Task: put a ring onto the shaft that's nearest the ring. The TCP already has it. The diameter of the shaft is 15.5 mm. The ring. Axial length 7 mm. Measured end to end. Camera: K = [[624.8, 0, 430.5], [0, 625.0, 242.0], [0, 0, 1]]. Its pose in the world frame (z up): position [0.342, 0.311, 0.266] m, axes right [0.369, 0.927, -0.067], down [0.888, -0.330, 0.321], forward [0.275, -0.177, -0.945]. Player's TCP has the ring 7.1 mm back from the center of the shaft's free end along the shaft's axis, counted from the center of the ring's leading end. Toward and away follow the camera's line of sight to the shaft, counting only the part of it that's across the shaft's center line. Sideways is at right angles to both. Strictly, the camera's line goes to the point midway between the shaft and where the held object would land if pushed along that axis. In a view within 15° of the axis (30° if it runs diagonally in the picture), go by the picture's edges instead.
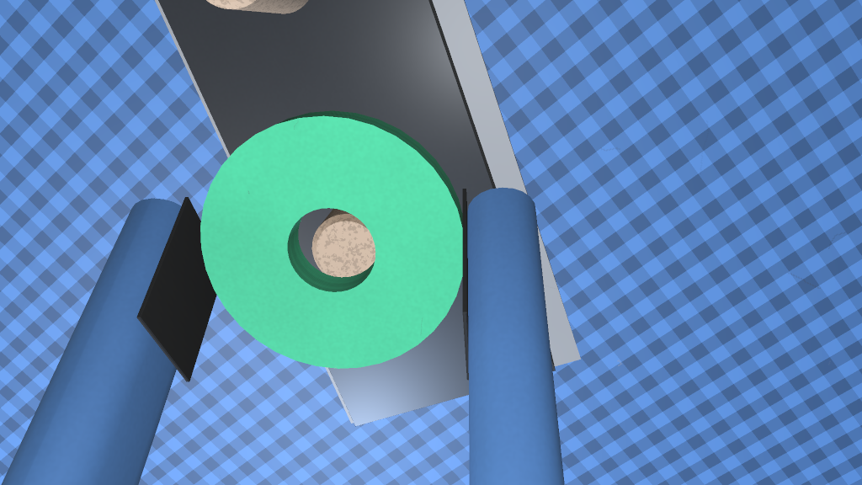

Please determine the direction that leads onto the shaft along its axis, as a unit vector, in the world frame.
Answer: [0.00, 0.00, -1.00]
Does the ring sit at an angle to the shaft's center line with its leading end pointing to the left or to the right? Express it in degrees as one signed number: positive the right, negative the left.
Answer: -0.1
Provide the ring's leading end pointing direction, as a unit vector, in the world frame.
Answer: [0.00, 0.00, -1.00]
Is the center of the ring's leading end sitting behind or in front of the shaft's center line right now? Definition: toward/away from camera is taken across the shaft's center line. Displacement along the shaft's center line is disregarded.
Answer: in front
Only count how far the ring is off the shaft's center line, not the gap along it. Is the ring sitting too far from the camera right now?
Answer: No
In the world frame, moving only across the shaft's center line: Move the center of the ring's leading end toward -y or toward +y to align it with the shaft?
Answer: -y
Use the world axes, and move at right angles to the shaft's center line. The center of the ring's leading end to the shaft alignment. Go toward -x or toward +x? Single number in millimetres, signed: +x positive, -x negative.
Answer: 4.9
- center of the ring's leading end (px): [339, 238]
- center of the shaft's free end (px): [348, 251]
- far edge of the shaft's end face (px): [332, 276]
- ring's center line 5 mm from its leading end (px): [334, 246]
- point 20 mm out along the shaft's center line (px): [325, 290]
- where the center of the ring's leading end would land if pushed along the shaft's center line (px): [346, 227]
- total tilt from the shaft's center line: 0.3°
